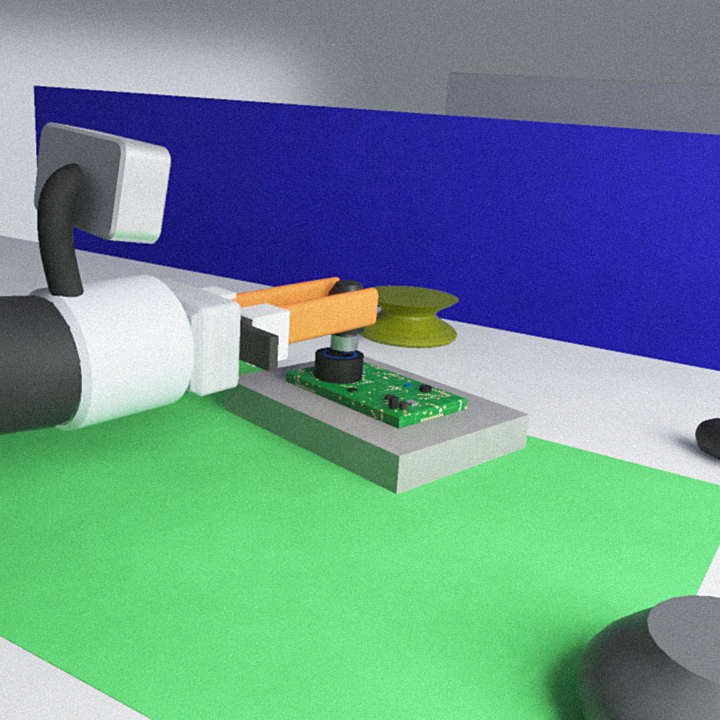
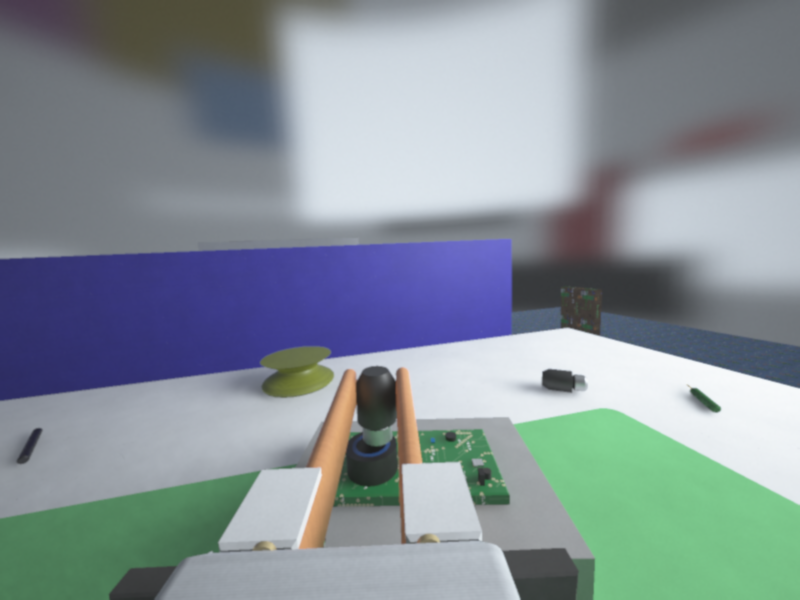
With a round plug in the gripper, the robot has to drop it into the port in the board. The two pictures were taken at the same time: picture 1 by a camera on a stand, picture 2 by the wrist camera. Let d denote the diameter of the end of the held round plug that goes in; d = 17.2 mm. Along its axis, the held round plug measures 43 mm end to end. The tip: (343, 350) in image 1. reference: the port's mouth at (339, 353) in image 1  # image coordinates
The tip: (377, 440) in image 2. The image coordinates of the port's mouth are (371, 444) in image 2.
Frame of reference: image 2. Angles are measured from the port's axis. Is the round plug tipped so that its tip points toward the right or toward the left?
Its tip points toward the left.

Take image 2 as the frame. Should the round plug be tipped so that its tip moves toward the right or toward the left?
Its tip should move toward the right.

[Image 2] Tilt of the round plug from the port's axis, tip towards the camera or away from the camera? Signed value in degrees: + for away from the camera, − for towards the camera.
+1

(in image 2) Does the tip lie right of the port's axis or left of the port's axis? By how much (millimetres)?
right, 4.1 mm

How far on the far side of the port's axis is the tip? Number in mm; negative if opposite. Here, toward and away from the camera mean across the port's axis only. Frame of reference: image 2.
-1.3

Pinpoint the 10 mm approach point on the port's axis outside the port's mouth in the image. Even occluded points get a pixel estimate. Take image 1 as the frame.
(340, 337)

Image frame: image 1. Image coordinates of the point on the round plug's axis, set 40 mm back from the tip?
(348, 287)

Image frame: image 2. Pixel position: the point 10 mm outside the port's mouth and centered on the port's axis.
(370, 428)

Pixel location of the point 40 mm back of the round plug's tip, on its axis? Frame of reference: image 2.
(375, 376)

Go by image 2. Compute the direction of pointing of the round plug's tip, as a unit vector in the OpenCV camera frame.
[0.02, 0.99, 0.16]

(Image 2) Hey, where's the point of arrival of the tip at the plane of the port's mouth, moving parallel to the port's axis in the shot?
(378, 444)

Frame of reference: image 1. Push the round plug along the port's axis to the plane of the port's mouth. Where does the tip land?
(343, 355)
